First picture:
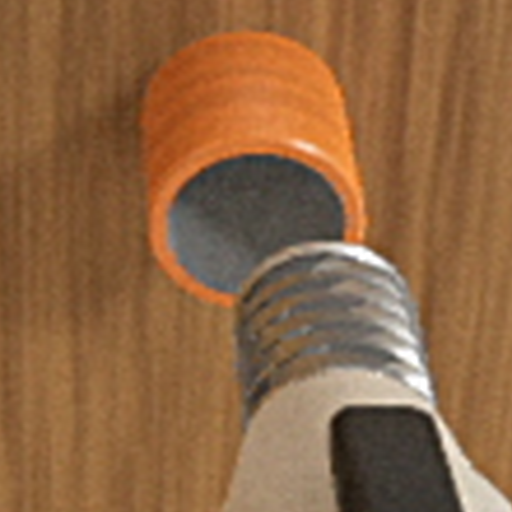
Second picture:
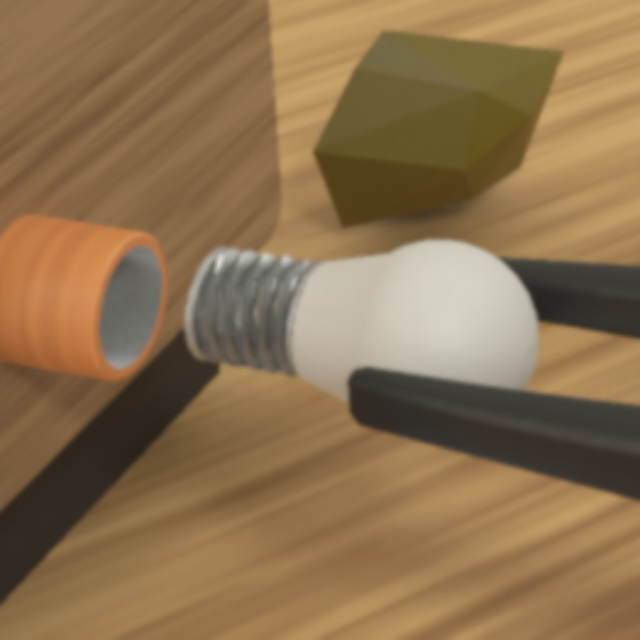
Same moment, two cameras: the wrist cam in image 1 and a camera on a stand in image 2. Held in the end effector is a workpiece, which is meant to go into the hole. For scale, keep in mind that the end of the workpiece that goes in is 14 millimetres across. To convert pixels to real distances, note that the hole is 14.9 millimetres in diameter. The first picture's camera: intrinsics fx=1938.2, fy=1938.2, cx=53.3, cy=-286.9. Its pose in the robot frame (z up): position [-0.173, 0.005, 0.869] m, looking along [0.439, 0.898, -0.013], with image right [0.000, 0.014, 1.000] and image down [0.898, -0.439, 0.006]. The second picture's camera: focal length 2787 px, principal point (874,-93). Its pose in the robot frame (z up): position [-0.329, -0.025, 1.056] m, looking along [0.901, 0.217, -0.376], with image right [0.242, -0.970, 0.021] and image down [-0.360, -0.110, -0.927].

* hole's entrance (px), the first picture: (255,226)
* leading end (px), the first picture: (320,308)
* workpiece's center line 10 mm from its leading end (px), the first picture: (336,406)
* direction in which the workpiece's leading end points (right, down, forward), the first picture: [0.01, -0.42, 0.91]
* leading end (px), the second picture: (211,302)
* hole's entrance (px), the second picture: (131,306)
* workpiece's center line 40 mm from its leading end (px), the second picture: (526,356)
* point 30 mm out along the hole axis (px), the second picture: (360,345)
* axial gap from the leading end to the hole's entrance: 12.1 mm
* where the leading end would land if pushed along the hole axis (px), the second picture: (119,287)
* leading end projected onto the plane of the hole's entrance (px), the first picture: (304,205)

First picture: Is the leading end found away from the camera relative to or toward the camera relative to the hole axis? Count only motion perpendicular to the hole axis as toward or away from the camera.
toward

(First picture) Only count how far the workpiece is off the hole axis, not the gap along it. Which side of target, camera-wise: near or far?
Near.

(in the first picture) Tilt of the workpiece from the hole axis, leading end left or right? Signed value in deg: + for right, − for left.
0

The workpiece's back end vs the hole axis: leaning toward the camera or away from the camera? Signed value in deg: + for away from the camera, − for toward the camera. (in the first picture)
0

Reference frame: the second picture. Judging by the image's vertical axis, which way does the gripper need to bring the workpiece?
Down

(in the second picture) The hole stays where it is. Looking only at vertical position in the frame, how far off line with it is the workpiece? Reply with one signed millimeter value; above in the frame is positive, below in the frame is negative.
+2.0 mm
